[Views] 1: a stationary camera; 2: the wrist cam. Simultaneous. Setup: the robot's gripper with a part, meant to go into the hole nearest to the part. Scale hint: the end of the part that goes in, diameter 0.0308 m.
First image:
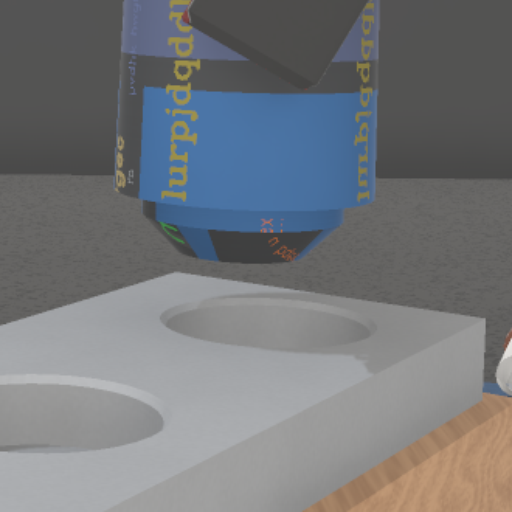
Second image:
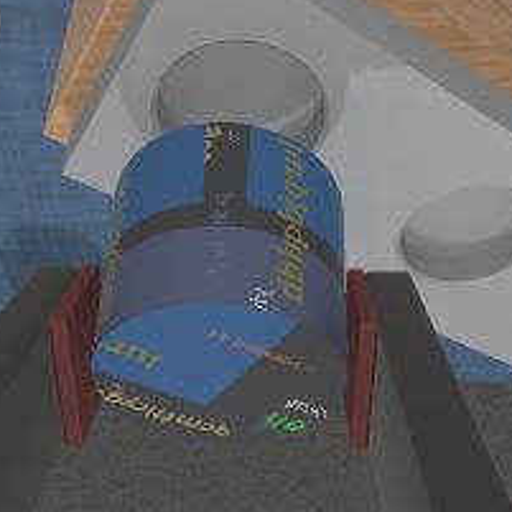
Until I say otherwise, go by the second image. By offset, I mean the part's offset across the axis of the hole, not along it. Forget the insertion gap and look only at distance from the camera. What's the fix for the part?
Move it toward the camera.
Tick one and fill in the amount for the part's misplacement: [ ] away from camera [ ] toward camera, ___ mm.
Away from camera, 4.3 mm
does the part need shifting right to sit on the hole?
yes
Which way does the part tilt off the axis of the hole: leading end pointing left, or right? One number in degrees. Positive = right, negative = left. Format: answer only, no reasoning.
+1
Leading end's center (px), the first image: (240, 251)
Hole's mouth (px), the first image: (267, 321)
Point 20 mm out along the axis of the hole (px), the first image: (270, 193)
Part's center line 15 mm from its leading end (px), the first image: (244, 155)
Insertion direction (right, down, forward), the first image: [0.00, 0.99, 0.12]
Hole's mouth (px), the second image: (241, 121)
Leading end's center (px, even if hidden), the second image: (231, 178)
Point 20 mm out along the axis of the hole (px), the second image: (239, 199)
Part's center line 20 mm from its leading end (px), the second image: (227, 261)
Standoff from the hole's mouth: 10.5 mm
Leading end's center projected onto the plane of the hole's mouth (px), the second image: (233, 139)
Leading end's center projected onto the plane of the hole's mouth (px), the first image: (238, 318)
